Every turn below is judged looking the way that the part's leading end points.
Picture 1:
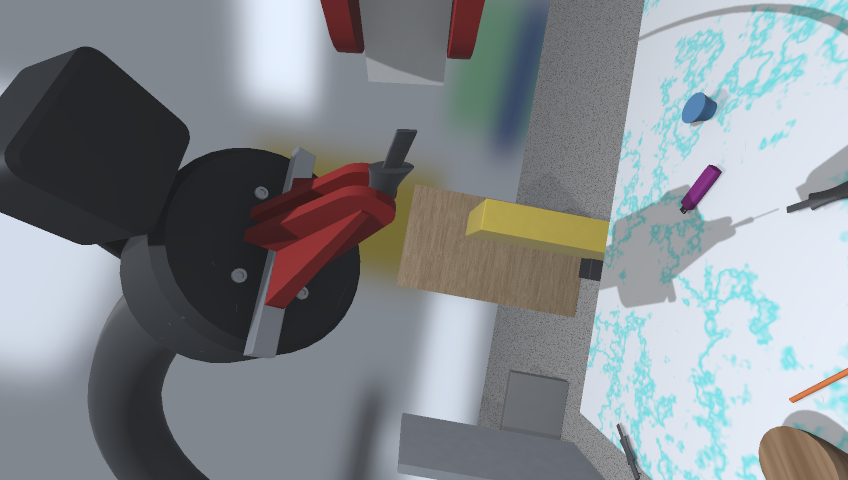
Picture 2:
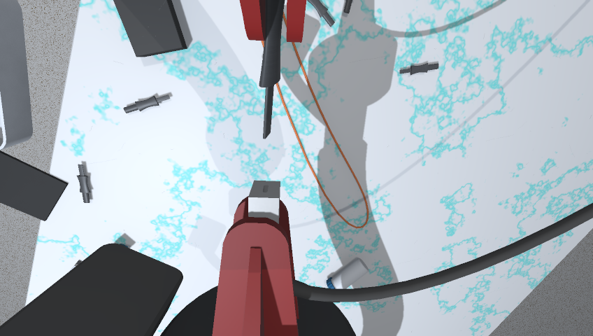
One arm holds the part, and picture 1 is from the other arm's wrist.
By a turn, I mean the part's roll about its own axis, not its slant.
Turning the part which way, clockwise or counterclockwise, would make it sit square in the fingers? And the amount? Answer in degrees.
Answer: Counterclockwise, 15 deg
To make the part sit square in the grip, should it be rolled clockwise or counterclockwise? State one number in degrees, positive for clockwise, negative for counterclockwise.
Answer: -15
